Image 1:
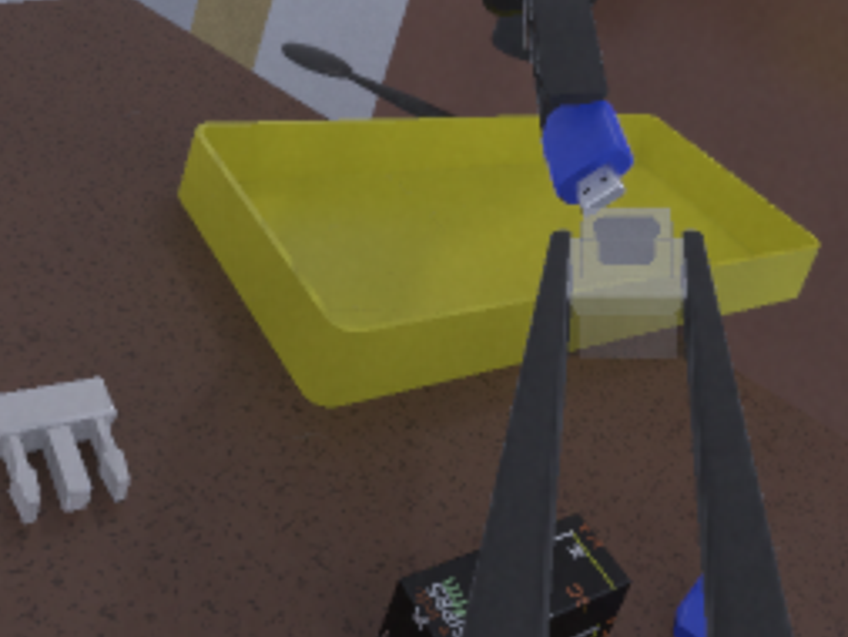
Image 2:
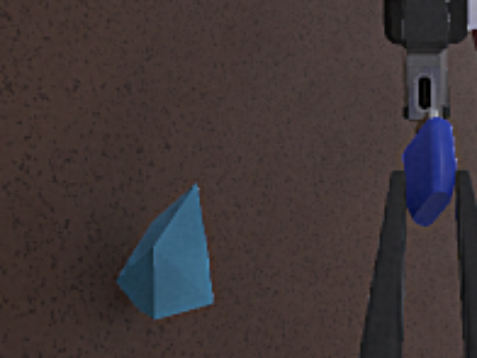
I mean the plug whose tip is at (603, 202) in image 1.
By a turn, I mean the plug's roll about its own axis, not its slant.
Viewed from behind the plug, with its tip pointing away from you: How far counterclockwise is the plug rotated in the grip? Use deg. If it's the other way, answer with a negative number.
-32.0
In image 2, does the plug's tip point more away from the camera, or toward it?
Away
